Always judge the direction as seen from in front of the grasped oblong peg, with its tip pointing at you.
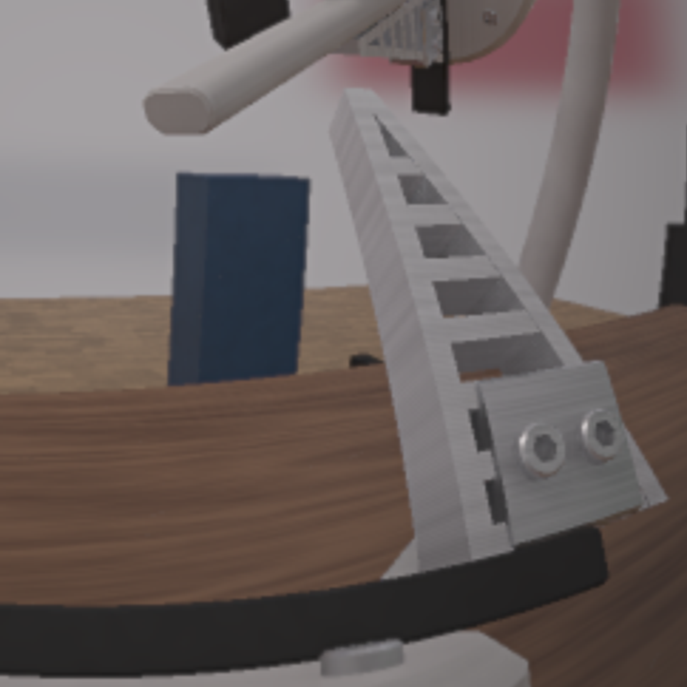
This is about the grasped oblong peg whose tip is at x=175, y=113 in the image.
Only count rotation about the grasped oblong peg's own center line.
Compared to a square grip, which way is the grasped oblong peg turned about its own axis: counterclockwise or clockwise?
counterclockwise
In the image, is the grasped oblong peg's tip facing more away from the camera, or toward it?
toward
